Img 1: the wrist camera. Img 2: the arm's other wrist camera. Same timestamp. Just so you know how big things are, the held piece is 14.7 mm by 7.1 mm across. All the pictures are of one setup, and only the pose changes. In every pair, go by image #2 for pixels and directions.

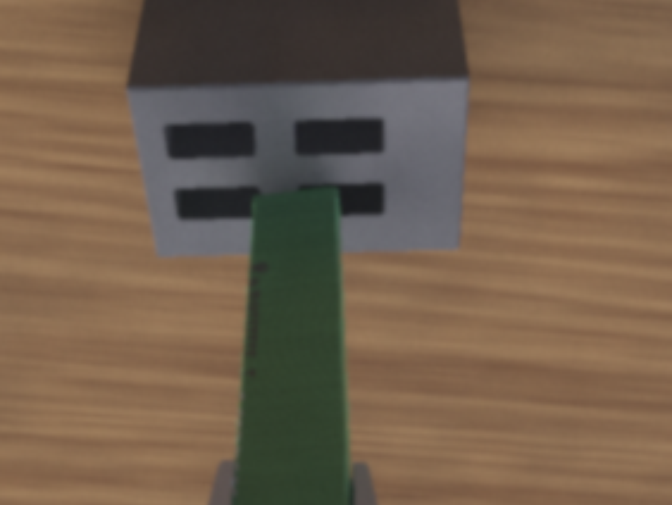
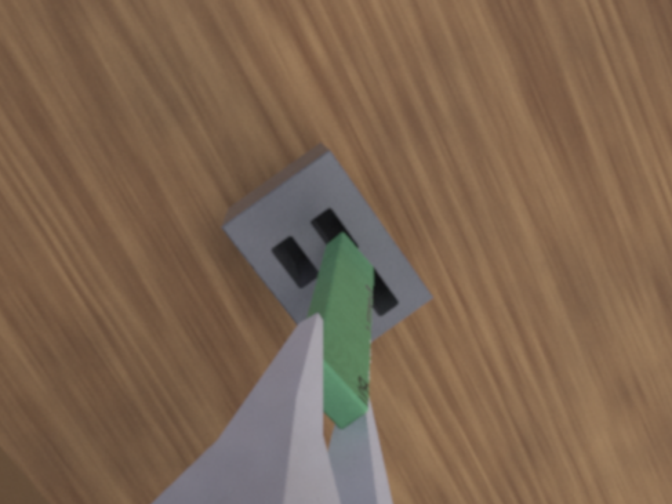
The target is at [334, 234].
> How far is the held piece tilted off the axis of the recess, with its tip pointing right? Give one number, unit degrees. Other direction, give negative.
+9

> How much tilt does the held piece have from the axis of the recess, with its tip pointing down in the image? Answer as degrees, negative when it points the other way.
-5

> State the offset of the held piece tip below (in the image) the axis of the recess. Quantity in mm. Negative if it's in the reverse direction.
+6.6

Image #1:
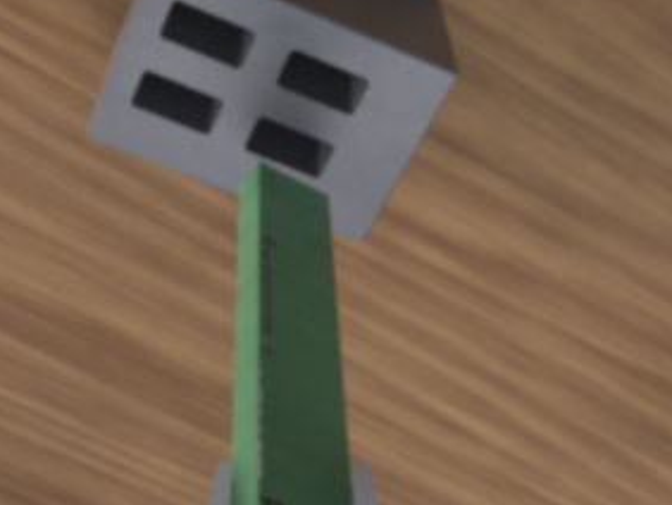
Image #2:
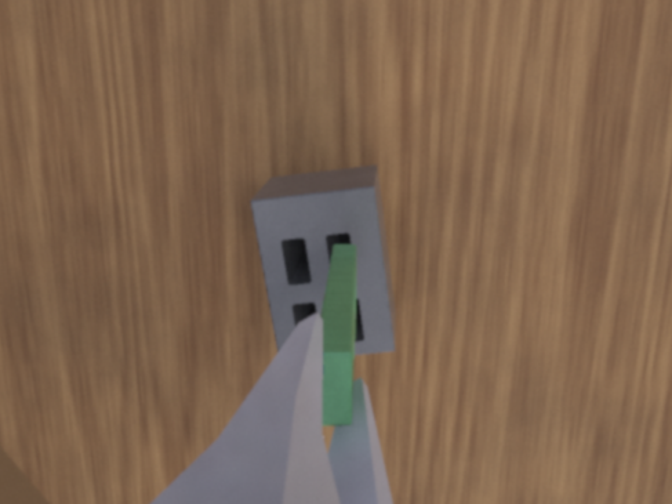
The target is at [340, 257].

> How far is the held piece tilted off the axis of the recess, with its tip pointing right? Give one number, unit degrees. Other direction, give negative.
-2

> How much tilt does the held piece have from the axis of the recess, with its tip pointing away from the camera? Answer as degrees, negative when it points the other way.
+4

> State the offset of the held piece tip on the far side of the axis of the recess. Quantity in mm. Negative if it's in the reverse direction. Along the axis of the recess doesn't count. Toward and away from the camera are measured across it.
-0.9

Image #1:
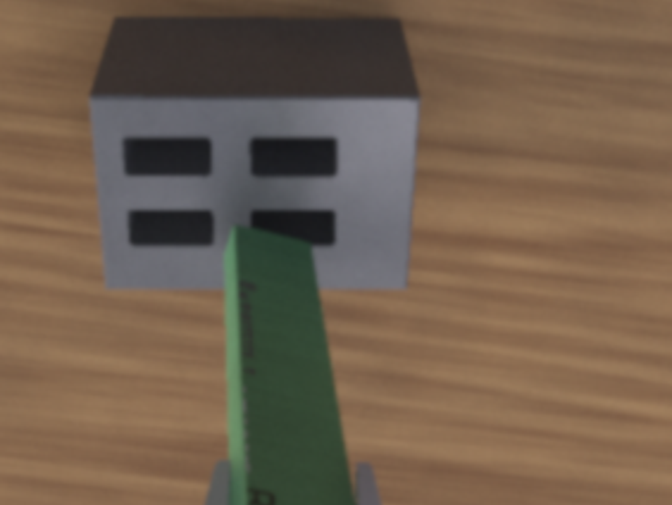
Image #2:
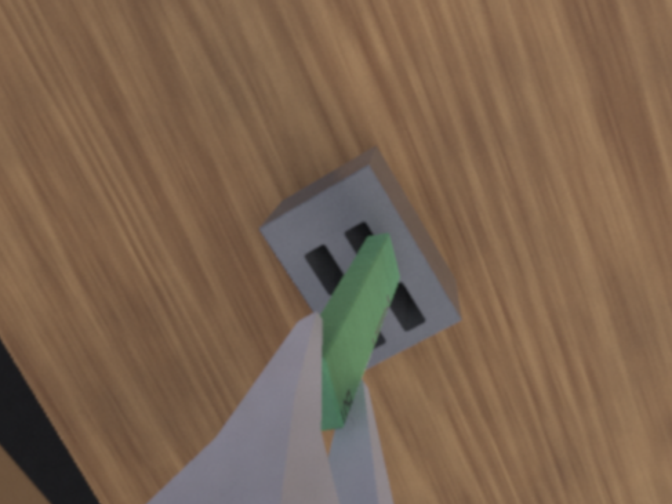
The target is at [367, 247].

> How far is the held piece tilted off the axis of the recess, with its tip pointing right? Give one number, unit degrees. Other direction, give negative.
+6

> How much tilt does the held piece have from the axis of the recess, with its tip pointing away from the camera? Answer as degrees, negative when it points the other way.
-1

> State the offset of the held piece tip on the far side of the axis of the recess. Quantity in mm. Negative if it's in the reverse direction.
+1.2
